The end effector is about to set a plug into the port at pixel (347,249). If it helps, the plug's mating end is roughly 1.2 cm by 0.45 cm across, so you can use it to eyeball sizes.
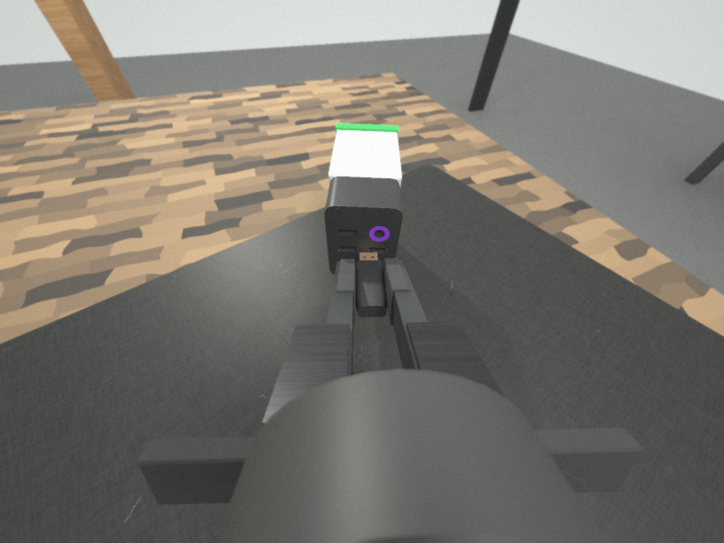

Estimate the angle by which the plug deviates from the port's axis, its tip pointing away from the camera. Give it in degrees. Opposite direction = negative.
10
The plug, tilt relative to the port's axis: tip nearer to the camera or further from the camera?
Further
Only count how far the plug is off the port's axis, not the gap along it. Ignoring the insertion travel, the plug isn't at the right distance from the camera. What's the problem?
It's too far from the camera.
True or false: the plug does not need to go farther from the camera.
True
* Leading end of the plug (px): (368, 254)
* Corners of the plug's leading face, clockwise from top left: (359, 252), (377, 252), (376, 257), (359, 257)
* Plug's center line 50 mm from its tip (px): (371, 309)
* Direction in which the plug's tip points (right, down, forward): [-0.02, -0.65, 0.76]
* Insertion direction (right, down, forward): [0.03, -0.77, 0.64]
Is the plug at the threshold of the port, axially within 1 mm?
Yes
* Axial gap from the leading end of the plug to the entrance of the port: 1 mm
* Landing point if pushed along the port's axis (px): (368, 253)
